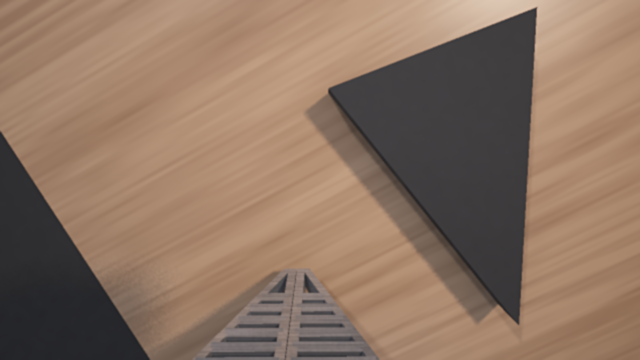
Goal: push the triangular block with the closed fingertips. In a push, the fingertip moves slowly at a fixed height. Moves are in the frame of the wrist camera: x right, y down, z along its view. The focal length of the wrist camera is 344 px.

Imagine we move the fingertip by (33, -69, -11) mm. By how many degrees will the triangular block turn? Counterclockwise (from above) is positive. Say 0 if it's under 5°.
-40
